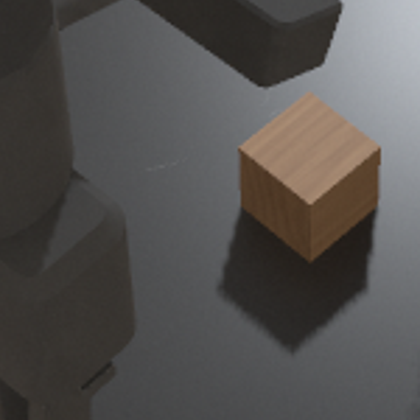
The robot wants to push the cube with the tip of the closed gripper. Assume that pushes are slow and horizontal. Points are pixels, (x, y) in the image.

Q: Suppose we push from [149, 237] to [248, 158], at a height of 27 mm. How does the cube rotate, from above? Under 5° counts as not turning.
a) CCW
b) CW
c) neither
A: b
